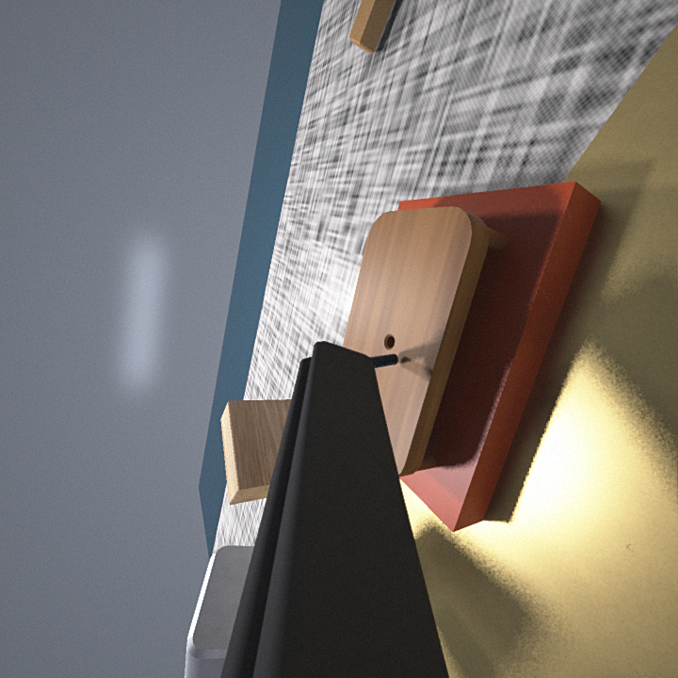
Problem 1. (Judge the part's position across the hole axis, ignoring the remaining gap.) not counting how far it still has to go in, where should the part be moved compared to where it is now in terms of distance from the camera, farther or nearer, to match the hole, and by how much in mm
farther, 5.4 mm
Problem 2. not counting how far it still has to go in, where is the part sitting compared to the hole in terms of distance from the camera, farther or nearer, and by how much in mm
nearer, 5.4 mm
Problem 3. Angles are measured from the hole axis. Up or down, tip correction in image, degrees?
Down 8°
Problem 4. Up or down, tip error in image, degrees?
Up 8°
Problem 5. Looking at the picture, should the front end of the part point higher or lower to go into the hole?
lower
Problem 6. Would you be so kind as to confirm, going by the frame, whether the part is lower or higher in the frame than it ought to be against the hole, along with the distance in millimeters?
Lower, 5.9 mm
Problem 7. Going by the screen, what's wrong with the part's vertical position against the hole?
It's low
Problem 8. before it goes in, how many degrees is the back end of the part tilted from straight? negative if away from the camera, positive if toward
+9°
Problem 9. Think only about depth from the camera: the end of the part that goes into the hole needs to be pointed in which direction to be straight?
Toward the camera
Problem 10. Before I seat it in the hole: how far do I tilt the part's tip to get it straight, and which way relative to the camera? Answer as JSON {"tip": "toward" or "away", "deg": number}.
{"tip": "toward", "deg": 9}
